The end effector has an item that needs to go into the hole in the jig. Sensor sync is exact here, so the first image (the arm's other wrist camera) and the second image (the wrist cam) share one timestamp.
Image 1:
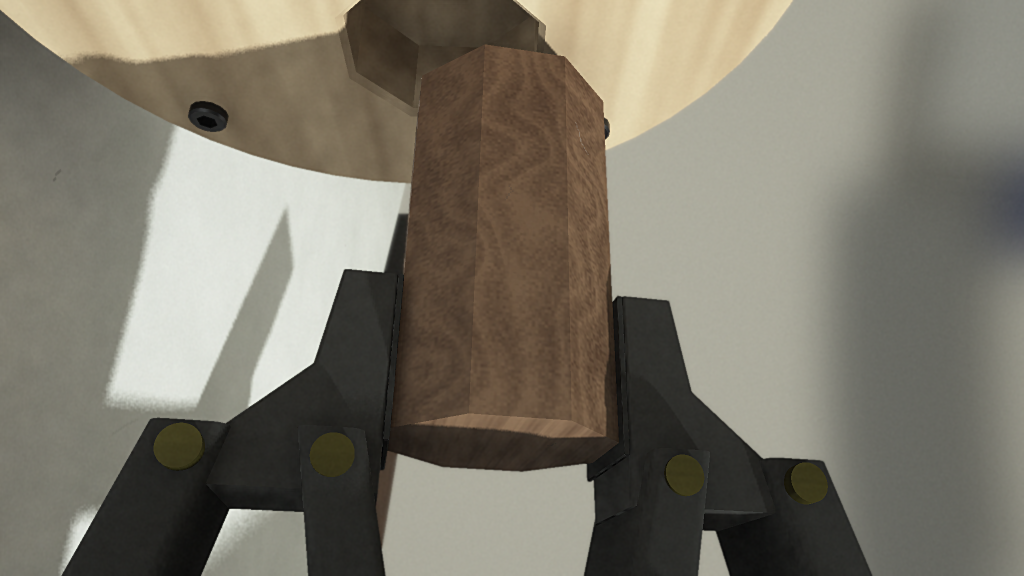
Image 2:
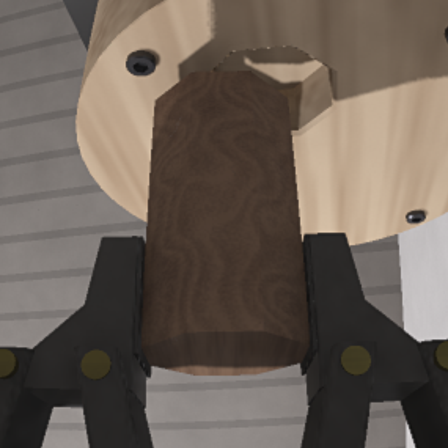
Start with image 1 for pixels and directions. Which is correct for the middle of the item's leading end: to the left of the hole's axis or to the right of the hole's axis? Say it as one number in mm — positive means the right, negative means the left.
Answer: 10.2
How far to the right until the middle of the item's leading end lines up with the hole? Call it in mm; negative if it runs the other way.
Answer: -10.2
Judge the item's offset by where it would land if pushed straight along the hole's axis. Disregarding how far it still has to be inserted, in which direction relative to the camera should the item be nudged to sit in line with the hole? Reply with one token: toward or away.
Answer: toward
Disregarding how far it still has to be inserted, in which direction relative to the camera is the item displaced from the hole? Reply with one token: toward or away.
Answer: away
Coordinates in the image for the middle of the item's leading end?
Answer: (507, 112)
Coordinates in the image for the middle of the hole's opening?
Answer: (443, 53)
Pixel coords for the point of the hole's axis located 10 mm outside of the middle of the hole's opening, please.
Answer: (439, 105)
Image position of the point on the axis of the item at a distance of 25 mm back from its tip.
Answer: (503, 257)
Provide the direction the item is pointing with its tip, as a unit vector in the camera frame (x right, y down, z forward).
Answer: [0.02, -0.90, 0.44]
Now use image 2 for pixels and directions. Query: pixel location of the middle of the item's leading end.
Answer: (221, 116)
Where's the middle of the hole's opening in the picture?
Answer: (269, 97)
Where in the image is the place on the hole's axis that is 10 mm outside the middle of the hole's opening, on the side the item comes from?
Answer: (271, 132)
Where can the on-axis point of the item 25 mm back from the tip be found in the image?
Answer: (223, 219)
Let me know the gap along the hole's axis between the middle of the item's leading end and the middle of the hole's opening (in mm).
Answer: 7.5
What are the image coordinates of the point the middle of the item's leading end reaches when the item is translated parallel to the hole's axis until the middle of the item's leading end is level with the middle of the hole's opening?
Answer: (221, 89)
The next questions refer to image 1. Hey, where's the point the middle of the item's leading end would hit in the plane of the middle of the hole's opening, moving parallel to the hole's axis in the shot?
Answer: (508, 74)
